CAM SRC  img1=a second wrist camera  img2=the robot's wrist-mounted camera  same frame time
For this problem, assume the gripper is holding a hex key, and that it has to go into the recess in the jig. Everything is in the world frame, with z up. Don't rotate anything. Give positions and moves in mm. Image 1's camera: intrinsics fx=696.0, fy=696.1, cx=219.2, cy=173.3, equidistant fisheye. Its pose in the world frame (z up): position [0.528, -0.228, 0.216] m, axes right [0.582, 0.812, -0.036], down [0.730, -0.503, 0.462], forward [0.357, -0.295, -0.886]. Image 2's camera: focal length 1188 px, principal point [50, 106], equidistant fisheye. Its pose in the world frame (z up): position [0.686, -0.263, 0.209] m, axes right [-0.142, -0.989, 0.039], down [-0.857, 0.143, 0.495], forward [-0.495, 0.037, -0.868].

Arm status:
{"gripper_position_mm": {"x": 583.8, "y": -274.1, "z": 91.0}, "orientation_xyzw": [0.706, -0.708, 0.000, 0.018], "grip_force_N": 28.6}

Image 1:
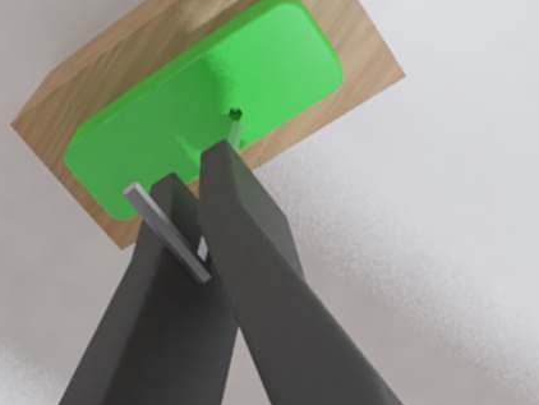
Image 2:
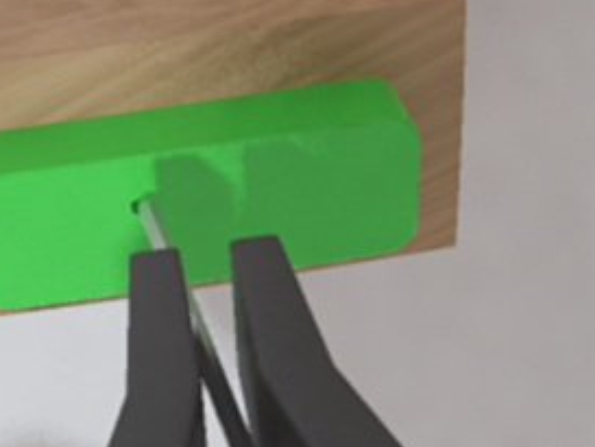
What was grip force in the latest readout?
28.6 N
